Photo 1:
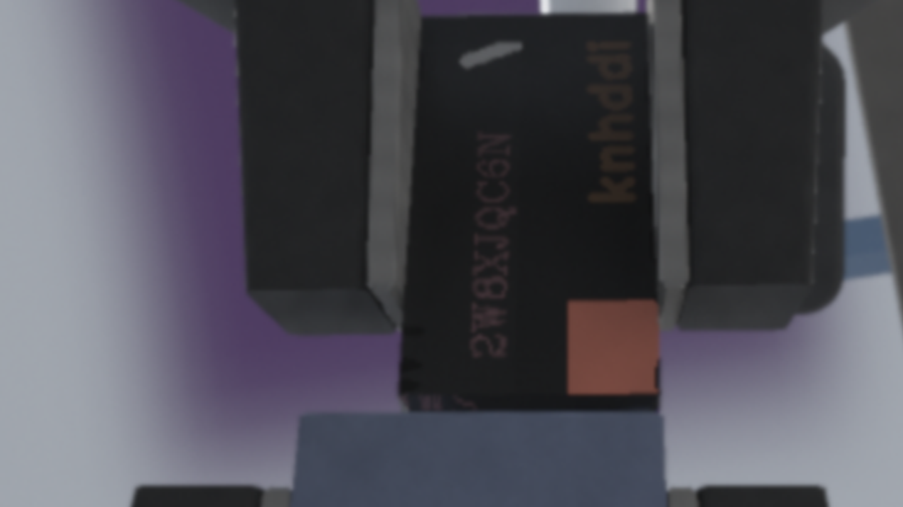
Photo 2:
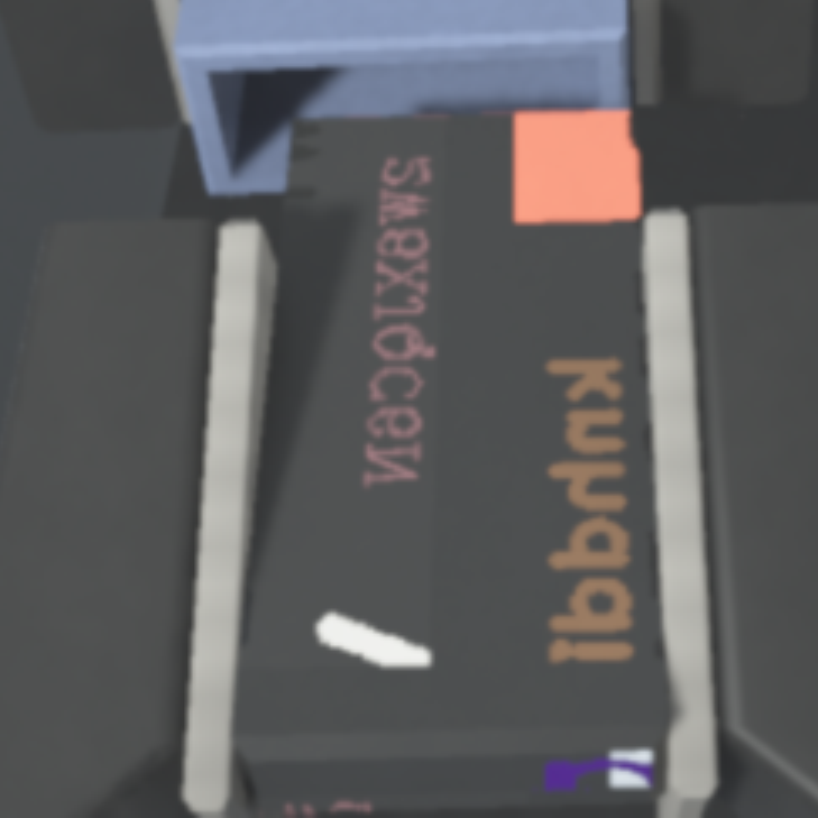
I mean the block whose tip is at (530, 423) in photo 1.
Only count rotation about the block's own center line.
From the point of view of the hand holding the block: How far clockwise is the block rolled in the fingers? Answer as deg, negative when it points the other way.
0
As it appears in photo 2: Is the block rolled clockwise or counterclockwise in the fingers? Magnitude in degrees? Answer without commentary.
0°
